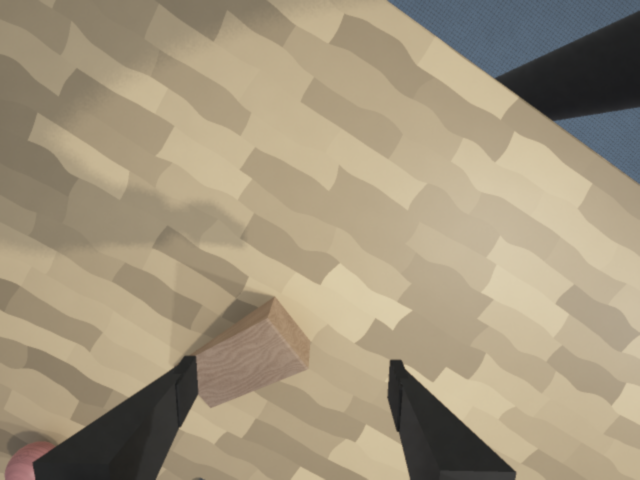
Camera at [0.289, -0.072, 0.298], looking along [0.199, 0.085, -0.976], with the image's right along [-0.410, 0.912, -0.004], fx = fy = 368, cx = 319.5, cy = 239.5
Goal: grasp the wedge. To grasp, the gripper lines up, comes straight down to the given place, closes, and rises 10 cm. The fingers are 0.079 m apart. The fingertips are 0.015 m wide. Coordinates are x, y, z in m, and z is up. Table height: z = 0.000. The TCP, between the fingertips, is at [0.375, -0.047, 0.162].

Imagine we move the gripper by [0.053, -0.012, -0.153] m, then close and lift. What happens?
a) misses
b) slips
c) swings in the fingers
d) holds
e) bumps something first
b

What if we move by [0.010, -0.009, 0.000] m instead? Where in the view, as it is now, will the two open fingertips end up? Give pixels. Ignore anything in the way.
[168, 388] and [357, 391]

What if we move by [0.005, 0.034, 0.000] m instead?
[268, 414] and [454, 418]

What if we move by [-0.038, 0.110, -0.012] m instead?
[464, 381] and [638, 384]

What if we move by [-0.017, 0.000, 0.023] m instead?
[193, 372] and [421, 377]

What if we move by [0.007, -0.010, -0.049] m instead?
[206, 326] and [350, 329]

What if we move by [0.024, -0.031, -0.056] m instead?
[164, 332] and [303, 335]

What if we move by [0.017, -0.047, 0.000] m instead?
[76, 365] and [267, 369]
